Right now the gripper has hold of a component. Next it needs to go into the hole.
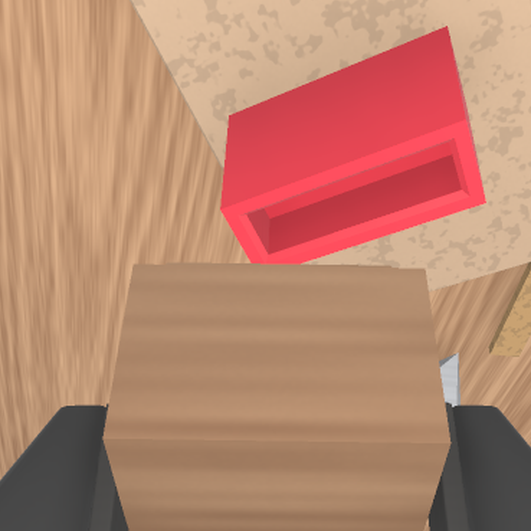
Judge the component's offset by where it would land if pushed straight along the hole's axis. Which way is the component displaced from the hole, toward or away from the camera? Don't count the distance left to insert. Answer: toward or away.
toward
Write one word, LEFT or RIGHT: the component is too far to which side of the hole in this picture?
LEFT
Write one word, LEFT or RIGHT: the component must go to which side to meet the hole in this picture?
RIGHT
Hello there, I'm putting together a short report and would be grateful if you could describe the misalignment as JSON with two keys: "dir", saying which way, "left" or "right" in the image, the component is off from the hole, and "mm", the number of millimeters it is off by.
{"dir": "left", "mm": 11}
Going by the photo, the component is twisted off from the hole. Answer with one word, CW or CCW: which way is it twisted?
CW
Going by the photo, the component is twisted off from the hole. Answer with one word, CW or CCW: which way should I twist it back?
CCW
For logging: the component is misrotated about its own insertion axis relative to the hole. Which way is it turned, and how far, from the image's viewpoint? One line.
clockwise 24 degrees
